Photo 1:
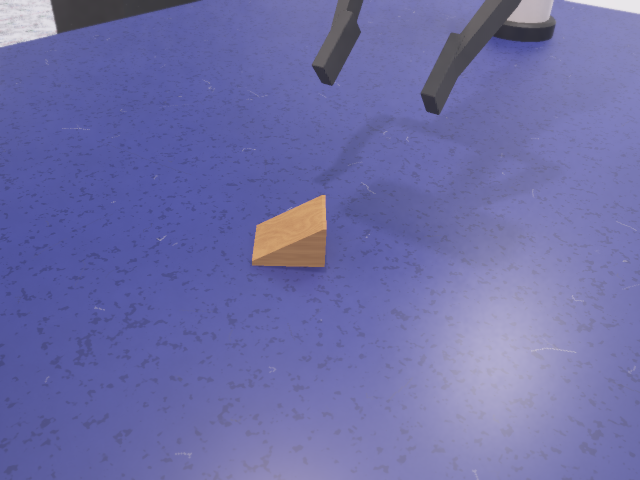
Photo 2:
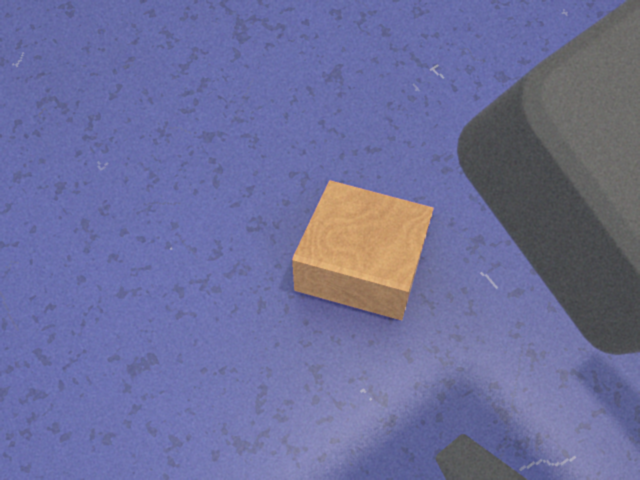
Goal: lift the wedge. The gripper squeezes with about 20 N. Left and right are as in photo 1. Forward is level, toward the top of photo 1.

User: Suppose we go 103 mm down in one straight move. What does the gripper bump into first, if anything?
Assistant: The table
